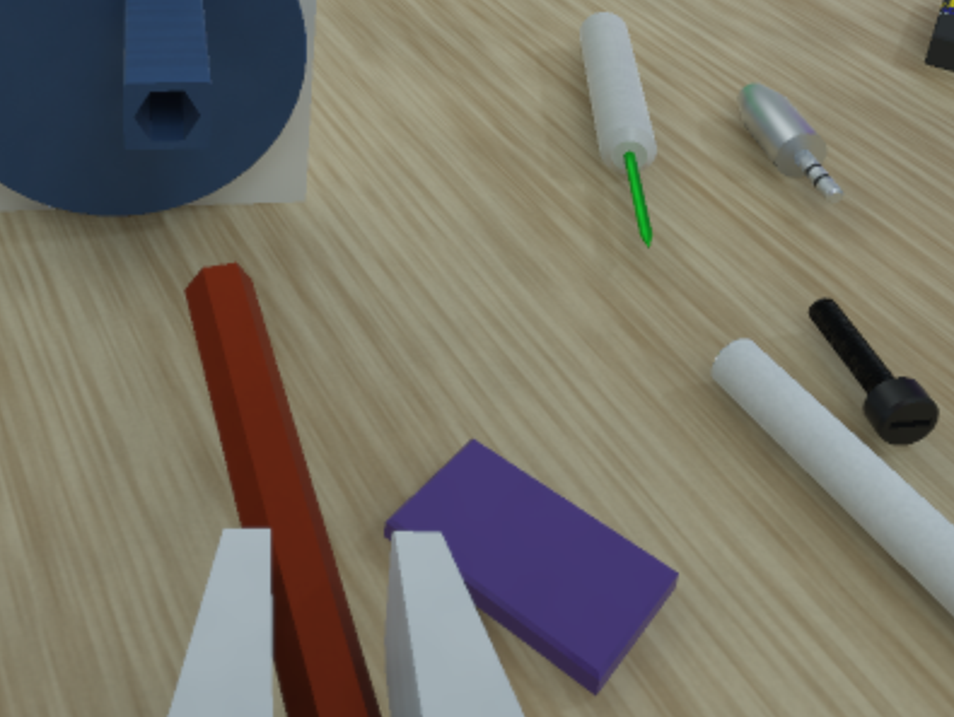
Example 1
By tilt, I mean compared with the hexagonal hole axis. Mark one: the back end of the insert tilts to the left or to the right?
right
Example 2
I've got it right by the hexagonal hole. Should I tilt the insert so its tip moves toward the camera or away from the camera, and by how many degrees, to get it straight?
Tip away from the camera, 12°
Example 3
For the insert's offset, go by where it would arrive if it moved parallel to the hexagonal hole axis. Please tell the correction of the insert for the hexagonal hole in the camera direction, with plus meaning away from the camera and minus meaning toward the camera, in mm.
-2.8 mm
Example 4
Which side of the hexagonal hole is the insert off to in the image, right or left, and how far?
Right, 5.1 mm
